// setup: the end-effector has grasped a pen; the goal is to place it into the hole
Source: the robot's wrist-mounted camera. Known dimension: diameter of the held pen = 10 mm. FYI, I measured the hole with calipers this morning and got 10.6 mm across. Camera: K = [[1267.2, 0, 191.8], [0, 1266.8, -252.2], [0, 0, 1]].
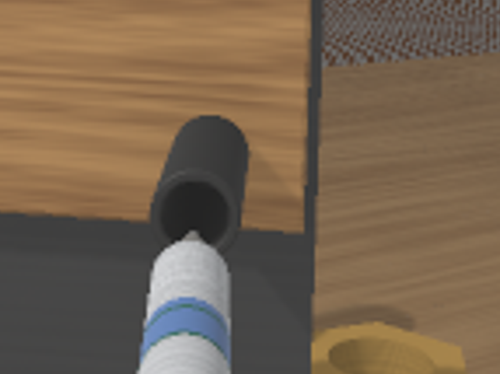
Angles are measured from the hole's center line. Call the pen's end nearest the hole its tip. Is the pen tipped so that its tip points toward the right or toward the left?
Its tip points toward the left.
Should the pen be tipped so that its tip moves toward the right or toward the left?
Its tip should move toward the right.
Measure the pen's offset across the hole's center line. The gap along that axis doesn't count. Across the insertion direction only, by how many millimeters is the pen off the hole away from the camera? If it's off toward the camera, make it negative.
-1 mm
